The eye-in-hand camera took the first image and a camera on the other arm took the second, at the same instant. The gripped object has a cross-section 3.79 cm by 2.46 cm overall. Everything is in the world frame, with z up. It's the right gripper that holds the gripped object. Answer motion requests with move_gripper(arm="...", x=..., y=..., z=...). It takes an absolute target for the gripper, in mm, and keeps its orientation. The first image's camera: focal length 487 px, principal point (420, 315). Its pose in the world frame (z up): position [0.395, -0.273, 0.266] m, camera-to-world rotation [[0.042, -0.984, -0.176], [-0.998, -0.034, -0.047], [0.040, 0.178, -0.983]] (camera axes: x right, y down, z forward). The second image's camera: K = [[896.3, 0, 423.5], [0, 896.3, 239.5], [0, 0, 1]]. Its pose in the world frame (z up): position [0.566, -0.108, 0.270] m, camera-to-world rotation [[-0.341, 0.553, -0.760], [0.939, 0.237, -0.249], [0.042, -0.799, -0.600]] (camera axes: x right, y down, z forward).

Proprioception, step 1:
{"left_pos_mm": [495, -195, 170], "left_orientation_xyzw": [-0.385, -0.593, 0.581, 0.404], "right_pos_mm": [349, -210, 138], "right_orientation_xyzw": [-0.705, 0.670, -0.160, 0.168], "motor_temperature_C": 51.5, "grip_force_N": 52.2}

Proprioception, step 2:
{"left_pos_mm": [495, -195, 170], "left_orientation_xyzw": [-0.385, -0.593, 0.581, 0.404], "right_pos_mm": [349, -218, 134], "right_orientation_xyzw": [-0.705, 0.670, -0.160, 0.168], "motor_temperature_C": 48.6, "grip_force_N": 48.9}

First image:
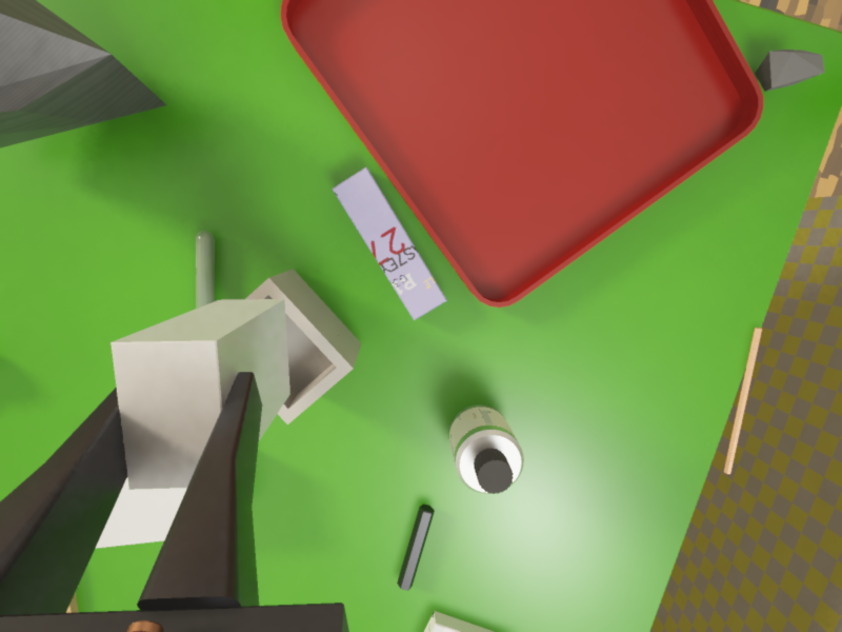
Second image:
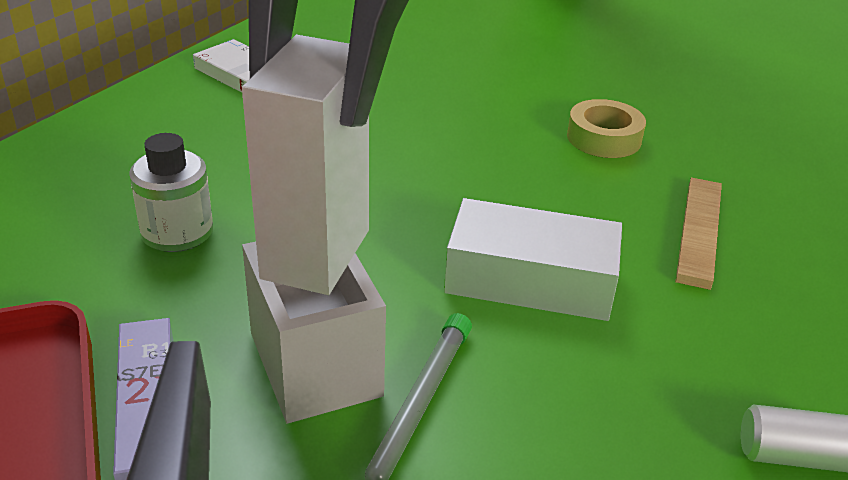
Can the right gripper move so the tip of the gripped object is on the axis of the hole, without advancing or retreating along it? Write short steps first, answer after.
Now at [349, -218, 134]
Move by [-6, -5, 0]
x: 349 - 6 = 343
y: -218 - 5 = -223
z: 134 + 0 = 134
Final answer: move_gripper(arm="right", x=343, y=-223, z=134)

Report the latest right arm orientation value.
[-0.705, 0.670, -0.160, 0.168]
